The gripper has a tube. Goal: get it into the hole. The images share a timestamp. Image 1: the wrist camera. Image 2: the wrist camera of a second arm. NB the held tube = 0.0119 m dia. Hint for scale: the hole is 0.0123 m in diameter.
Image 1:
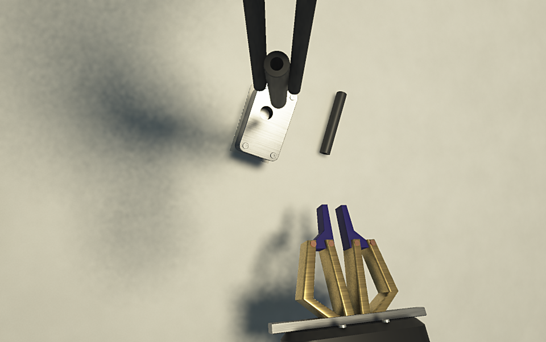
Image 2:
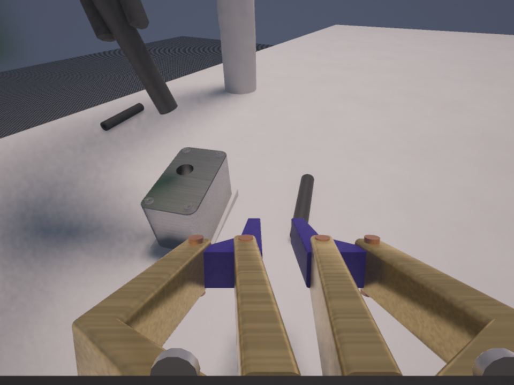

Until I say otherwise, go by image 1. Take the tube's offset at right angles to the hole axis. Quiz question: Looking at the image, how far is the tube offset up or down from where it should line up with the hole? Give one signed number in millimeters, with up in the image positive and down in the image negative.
+4 mm
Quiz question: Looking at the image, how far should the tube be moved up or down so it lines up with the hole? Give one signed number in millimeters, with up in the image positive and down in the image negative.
-4 mm
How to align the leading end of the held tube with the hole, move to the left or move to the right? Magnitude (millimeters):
1 mm right
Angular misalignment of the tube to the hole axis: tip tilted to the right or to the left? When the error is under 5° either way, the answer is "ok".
Right
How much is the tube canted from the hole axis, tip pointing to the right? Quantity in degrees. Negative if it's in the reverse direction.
16
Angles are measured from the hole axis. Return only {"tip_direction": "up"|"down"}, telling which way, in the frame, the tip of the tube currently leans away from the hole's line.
{"tip_direction": "down"}
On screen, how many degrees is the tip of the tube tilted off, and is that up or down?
3°, down
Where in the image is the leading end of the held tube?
(278, 100)
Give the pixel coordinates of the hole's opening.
(266, 112)
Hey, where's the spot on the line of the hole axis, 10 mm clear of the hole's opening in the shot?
(269, 111)
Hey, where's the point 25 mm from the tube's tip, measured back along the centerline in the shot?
(278, 91)
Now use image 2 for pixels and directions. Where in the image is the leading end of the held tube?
(168, 109)
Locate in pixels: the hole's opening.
(184, 169)
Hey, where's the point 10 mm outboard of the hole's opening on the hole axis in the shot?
(181, 158)
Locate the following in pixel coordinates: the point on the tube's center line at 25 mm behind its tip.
(145, 68)
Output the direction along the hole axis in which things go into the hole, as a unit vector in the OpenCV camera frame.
[0.04, 0.73, 0.68]
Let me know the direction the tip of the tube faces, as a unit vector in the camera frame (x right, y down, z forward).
[0.31, 0.72, 0.63]
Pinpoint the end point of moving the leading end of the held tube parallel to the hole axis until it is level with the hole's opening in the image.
(184, 166)
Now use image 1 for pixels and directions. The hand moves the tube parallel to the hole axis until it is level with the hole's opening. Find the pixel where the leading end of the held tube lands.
(265, 108)
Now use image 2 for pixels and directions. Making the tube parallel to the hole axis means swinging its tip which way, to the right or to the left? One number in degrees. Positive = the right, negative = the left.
-14
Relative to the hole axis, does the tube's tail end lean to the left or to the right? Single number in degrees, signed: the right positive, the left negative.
-14
